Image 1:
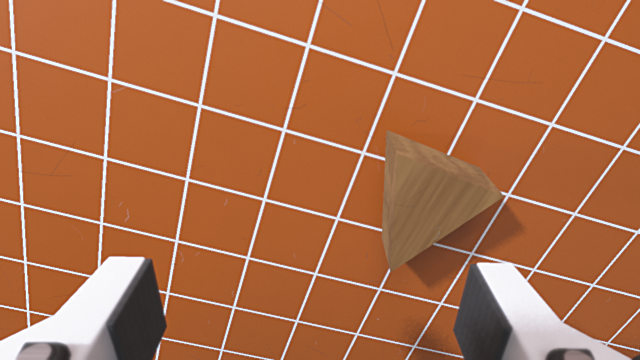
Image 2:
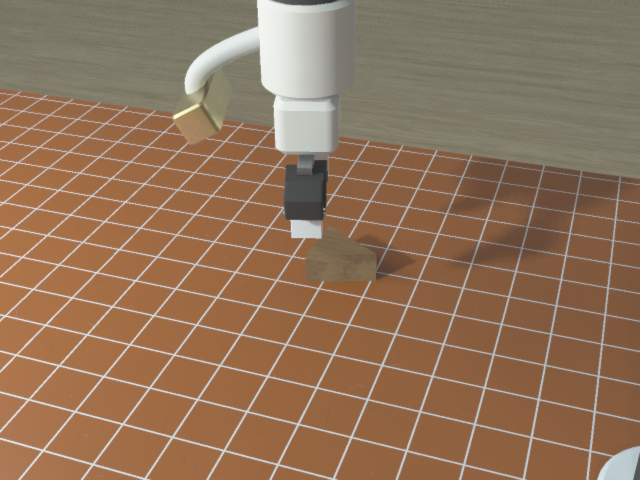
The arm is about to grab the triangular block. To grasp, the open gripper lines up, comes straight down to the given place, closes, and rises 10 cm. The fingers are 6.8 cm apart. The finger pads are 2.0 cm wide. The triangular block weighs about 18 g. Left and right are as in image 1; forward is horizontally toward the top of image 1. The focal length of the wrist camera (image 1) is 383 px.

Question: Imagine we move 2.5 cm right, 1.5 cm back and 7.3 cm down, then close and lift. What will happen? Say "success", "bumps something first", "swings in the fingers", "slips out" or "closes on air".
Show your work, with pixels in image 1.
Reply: Open fingertips: (292, 191) and (456, 194)
Their height above the table: 1.6 cm
Way in: a finger hits the triangular block at (472, 184).
Answer: bumps something first

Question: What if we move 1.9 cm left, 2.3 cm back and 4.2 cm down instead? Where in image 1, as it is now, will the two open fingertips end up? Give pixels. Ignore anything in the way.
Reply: (162, 257) and (356, 260)

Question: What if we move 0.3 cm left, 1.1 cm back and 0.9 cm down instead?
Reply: (169, 298) and (429, 302)
